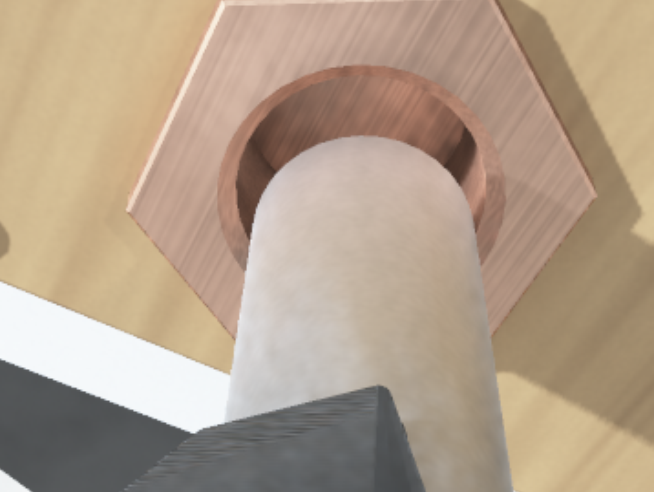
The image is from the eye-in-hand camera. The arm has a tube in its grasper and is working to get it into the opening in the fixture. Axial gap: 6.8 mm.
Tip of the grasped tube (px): (363, 242)
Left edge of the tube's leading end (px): (252, 245)
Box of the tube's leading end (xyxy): [252, 136, 473, 336]
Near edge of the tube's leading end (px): (359, 135)
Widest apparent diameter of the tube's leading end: 221 px
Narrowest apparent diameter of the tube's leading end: 199 px
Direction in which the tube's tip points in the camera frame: [0.00, -0.65, 0.76]
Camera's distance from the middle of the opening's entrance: 12.1 cm
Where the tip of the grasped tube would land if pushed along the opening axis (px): (362, 205)
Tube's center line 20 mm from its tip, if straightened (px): (368, 373)
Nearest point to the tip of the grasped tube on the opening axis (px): (362, 242)

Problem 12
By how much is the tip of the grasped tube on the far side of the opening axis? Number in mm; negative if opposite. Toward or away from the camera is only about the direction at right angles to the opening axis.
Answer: 0.0

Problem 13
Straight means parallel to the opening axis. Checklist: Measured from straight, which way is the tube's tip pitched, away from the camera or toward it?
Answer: The tip is pitched 3° away from the camera.

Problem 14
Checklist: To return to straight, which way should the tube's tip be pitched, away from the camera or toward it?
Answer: The tip should be pitched 3° toward the camera.
